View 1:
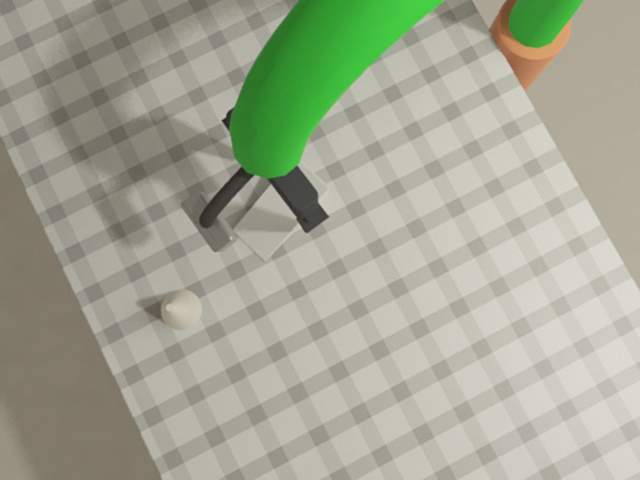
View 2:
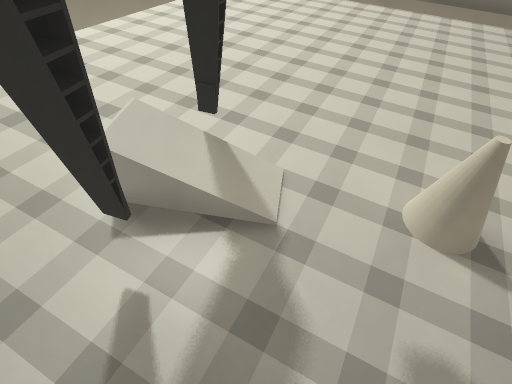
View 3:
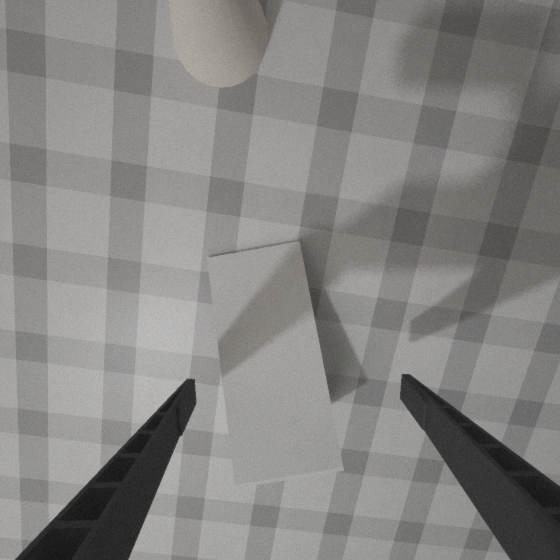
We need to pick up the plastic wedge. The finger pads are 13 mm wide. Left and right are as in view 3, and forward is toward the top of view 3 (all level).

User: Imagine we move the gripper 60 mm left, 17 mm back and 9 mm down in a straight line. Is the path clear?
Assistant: No.
